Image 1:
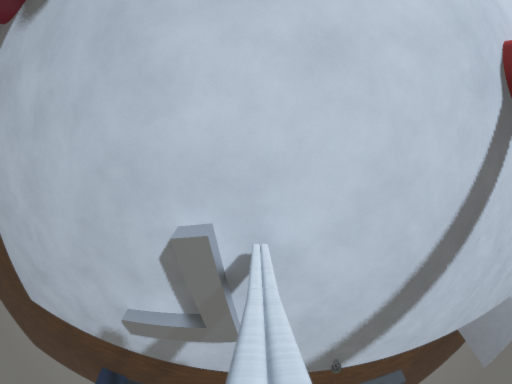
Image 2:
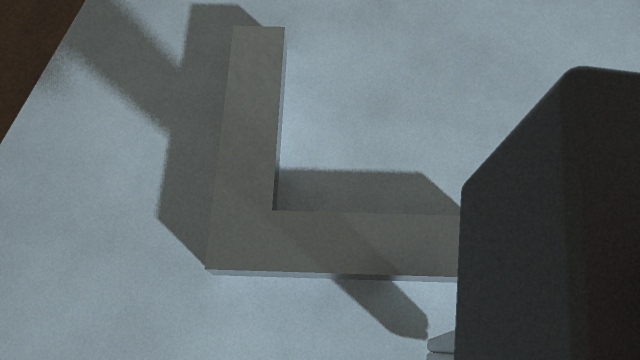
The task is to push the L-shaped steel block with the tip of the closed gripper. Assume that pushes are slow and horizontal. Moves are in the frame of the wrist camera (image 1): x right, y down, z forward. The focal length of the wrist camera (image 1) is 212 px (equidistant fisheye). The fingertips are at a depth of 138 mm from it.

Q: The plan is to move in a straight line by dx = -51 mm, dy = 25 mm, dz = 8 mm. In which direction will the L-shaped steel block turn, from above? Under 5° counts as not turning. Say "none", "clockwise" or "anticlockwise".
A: anticlockwise

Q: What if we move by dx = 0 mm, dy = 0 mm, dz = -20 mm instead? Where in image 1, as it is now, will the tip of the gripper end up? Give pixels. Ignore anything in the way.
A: (260, 261)

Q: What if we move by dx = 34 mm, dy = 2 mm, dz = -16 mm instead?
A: (316, 260)
